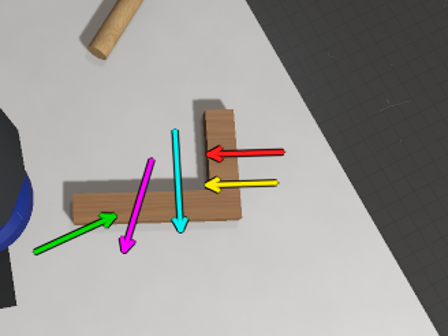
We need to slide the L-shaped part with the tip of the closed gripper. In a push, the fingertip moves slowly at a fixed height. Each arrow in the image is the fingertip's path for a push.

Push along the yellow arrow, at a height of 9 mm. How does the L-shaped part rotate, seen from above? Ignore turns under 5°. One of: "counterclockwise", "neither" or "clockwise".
neither

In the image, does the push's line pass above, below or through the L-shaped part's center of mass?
Through it

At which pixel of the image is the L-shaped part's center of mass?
(178, 188)
